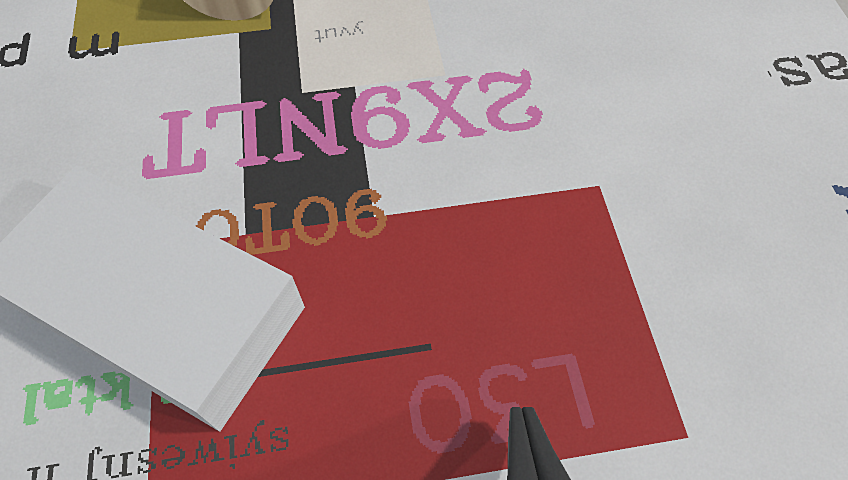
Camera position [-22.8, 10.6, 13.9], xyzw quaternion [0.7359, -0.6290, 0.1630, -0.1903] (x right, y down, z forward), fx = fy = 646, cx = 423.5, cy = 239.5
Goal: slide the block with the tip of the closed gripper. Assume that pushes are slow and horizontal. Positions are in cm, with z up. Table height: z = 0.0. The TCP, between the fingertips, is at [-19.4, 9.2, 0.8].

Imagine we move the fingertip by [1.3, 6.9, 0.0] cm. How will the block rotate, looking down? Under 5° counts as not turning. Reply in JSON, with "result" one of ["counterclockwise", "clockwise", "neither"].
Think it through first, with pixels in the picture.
The push goes from [520, 421] to [207, 314].
In the picture, it goes mostly left.
The center of mass is at [144, 292].
The push's line passes through the center of mass.
Pushing left, through the center of mass, slides it with almost no turn.
Answer: {"result": "neither"}

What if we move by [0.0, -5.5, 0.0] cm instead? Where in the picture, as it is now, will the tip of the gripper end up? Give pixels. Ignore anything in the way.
[800, 466]
